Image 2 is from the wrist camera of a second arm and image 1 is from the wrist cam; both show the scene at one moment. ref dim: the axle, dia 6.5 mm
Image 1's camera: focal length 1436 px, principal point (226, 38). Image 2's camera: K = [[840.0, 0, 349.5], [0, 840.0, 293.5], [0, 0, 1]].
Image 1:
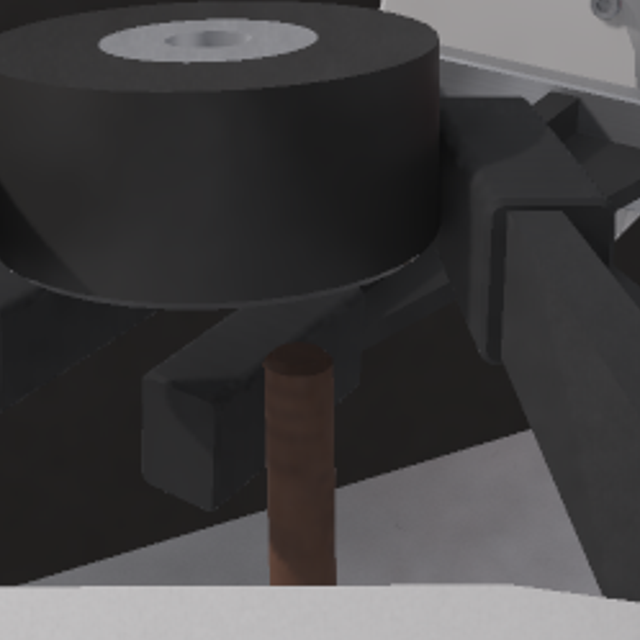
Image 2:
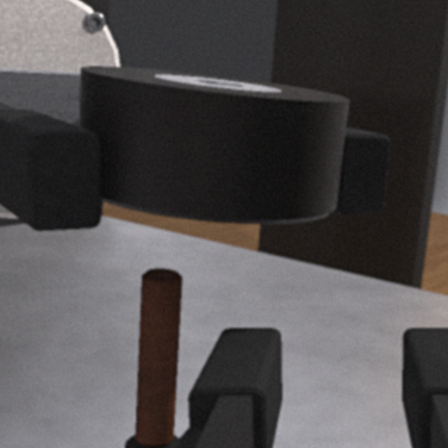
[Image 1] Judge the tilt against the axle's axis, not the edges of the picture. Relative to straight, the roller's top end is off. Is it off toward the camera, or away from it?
away

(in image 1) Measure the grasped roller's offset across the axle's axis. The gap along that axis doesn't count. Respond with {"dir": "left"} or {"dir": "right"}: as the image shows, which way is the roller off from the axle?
{"dir": "left"}

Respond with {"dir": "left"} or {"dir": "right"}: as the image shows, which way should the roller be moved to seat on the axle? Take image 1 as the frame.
{"dir": "right"}
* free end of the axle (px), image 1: (298, 353)
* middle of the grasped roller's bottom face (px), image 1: (215, 228)
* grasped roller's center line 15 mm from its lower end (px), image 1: (209, 70)
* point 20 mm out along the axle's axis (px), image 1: (294, 149)
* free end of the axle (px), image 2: (162, 272)
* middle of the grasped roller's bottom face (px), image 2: (210, 195)
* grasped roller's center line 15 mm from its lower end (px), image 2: (217, 101)
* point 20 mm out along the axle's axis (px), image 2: (168, 147)
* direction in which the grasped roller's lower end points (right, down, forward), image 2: [-0.12, 0.95, 0.28]
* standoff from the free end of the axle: 0.0125 m
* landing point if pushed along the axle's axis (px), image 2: (205, 270)
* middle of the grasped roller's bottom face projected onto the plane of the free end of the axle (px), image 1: (219, 354)

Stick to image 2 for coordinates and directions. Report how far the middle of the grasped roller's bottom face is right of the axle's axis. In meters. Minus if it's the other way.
0.0069

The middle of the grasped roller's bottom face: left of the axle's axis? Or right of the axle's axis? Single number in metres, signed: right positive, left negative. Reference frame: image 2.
0.0069
